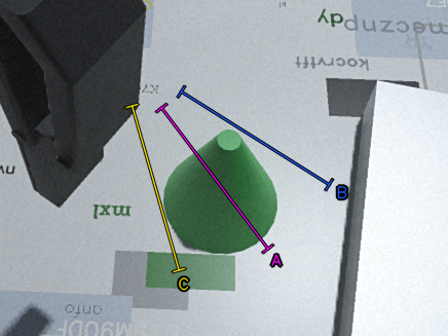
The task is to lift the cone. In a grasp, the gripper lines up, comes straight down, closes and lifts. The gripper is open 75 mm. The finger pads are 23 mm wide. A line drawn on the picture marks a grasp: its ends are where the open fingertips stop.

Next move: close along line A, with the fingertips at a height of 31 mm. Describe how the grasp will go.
It's held firmly, and lifts cleanly.
